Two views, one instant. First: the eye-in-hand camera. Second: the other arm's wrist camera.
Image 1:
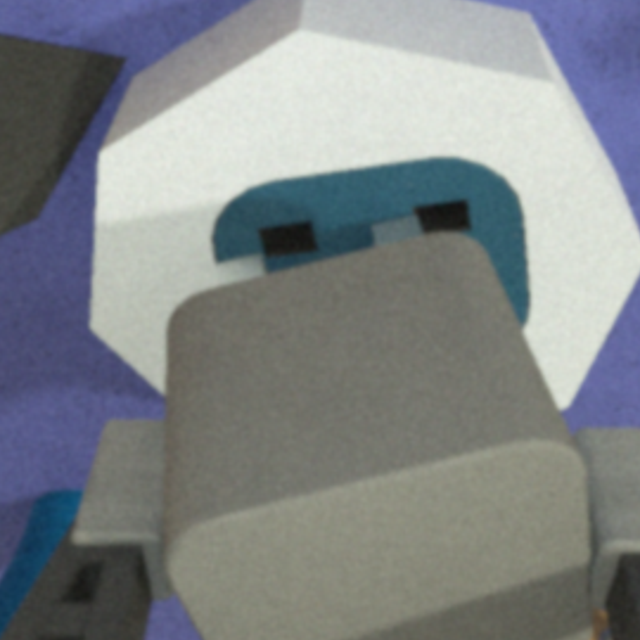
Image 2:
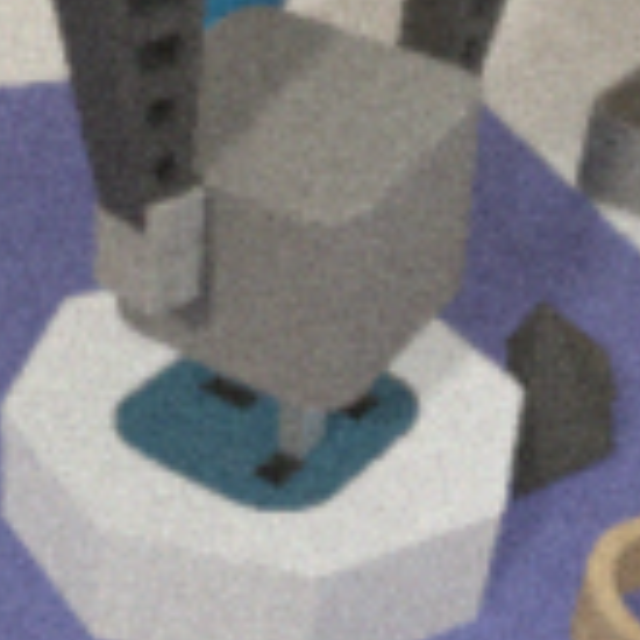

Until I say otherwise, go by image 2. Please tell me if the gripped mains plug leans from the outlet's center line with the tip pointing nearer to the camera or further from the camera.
further

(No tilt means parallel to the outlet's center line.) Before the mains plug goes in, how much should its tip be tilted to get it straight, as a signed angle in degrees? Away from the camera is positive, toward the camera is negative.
-8°

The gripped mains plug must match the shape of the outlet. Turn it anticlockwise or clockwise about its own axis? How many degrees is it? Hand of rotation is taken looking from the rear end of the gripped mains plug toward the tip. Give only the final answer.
clockwise, 1°

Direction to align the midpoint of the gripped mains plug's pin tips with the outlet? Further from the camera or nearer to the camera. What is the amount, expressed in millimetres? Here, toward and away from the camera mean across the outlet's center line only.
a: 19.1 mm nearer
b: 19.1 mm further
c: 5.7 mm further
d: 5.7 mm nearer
d

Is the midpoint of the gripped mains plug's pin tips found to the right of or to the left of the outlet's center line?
right

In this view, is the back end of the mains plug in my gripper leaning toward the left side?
Yes

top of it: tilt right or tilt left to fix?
right
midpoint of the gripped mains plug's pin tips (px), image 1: [332, 299]
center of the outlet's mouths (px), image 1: [375, 280]
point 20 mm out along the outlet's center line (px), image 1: [376, 378]
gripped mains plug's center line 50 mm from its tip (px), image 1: [400, 604]
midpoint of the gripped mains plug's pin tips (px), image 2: [290, 379]
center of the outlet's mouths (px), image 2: [268, 410]
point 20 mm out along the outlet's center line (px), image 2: [281, 302]
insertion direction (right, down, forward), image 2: [-0.05, 0.76, 0.65]
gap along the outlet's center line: 2.4 mm
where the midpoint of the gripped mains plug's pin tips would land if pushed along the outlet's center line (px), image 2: [288, 391]
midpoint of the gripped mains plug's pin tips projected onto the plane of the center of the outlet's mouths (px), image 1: [333, 288]

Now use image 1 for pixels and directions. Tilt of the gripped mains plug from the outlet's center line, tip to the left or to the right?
left

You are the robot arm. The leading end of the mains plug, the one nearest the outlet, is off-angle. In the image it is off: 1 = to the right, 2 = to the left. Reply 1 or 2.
2
